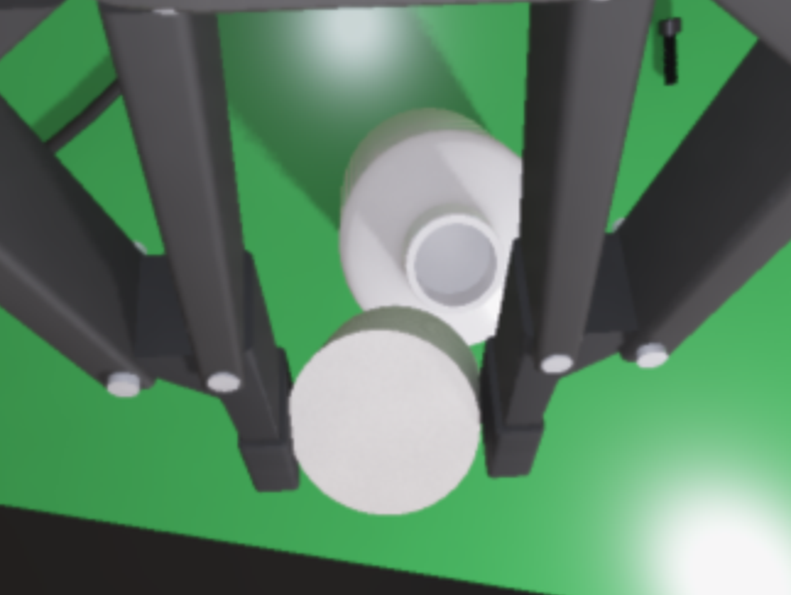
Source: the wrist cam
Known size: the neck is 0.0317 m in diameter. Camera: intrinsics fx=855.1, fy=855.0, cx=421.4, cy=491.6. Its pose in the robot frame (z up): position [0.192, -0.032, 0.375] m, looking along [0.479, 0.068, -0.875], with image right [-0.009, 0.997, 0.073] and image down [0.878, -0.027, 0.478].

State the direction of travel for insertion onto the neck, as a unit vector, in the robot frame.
[0.00, 0.00, -1.00]
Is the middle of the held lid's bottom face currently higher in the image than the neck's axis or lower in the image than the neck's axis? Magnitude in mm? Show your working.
Leading end at [397, 389], neck at [455, 266]
Gap along the axis ≈ 87.2 mm
Pushed straight on, it lands at [384, 284]
Its miss has a component of 17.5 px toward the bottom of the picture
Scale that way ≈ 3.21 px/mm
Offset = 17.5 / 3.21 = 5.5 mm
Final answer: 5.5 mm lower
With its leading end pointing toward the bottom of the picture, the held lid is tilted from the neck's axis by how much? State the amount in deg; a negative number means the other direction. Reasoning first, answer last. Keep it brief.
Leading end at [397, 389]
20 mm back along its center line: [387, 415]
If it were straight, that would be at [402, 426]
The difference has a component of 10.1 px toward the top of the picture
At about 4.56 px/mm, that's 10.1 / 4.56 = 2.2 mm
Its back end leans asin(2.2 / 20) = 6° that way, so its leading end points toward the bottom of the picture
Final answer: 6
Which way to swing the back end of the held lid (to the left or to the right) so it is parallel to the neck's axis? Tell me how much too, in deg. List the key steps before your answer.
Leading end at [397, 389]
20 mm back along its center line: [387, 415]
If it were straight, that would be at [402, 426]
The difference has a component of 15.0 px to the left
At about 4.96 px/mm, that's 15.0 / 4.96 = 3.0 mm
Its back end leans asin(3.0 / 20) = 9° that way, so its leading end points to the right
Final answer: 9° right
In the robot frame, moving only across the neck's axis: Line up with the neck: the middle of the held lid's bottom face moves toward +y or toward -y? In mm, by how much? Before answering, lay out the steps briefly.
Move to the right ≈ 22.3 mm, along [-0.01, 1.00, 0.00]
Move toward the bottom of the picture ≈ -5.4 mm, along [1.00, 0.01, 0.00]
y: 22.3 × 1.0 + -5.4 × 0.01 = 22.2 mm
Final answer: 22.2 mm +y
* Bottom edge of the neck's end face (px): [454, 313]
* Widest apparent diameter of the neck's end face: 100 px
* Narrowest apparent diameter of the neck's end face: 95 px
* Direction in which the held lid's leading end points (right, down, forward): [0.08, -0.38, 0.92]
